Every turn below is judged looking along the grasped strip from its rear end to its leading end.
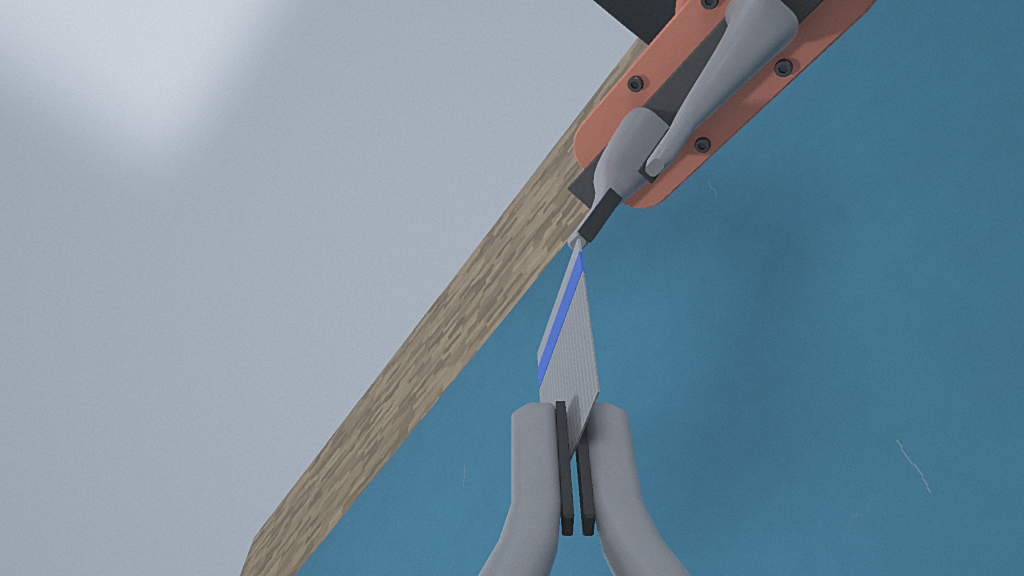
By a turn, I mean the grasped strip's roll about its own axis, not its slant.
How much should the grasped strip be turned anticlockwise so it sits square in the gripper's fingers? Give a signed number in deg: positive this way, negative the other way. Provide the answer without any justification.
14
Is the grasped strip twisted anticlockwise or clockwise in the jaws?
clockwise
